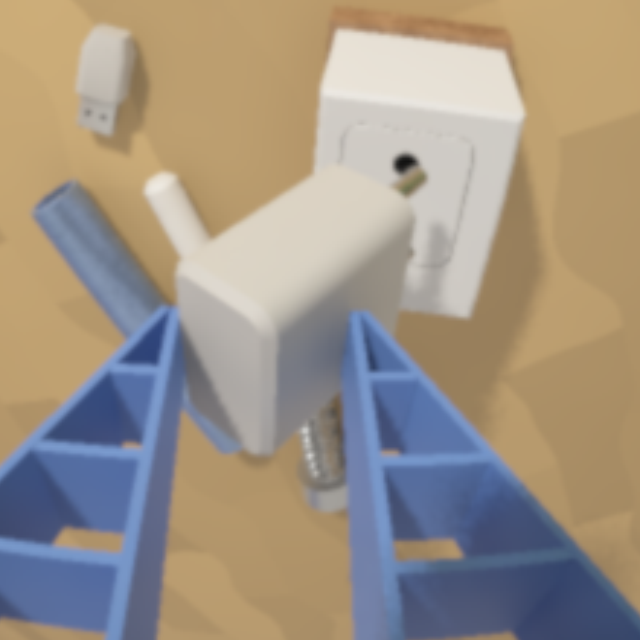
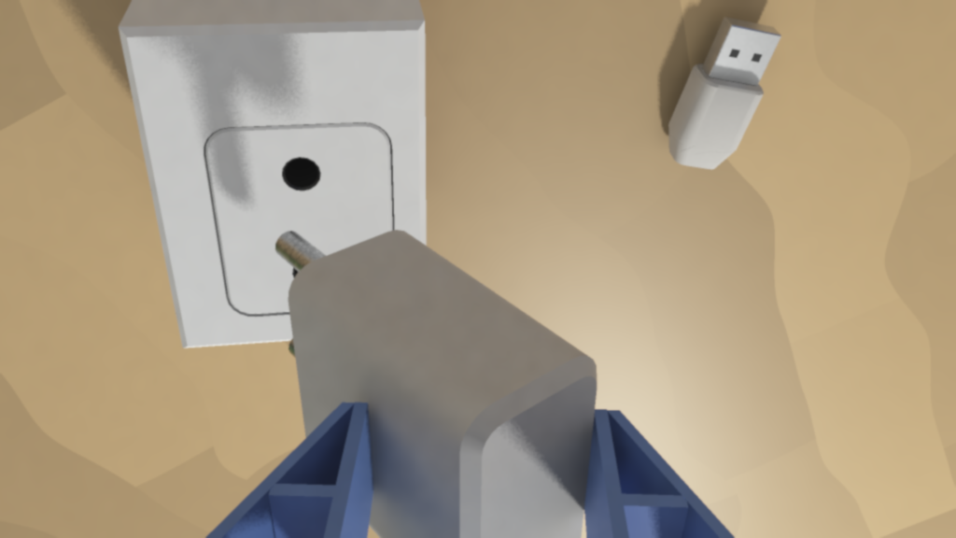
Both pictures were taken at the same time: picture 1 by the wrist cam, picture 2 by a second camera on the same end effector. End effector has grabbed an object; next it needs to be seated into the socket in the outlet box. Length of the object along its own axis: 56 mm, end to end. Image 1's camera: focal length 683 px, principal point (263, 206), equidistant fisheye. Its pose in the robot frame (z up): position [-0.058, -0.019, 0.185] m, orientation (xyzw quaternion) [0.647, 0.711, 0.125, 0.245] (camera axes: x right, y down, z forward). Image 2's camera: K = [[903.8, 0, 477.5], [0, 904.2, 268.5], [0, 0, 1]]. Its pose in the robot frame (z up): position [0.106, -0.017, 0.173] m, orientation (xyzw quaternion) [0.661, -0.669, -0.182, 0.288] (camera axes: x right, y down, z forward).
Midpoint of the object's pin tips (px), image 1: (413, 213)
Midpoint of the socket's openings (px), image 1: (399, 200)
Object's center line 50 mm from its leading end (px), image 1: (247, 350)
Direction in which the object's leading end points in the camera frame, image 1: [0.67, -0.43, 0.60]
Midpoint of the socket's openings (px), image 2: (306, 225)
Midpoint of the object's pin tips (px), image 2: (292, 294)
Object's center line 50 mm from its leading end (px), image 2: (501, 477)
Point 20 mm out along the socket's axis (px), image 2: (305, 296)
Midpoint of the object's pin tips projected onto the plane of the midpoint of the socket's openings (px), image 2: (294, 252)
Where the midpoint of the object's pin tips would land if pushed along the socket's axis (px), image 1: (413, 182)

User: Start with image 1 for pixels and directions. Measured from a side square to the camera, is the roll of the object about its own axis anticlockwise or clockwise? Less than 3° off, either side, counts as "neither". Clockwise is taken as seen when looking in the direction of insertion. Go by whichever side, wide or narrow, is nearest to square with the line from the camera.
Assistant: Anticlockwise

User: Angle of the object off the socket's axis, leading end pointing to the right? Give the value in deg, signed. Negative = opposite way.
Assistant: 31

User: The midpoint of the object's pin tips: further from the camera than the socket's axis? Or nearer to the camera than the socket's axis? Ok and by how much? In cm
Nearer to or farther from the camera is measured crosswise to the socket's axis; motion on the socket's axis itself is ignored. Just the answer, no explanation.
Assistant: Nearer, 0.49 cm

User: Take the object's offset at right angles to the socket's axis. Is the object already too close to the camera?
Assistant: Yes
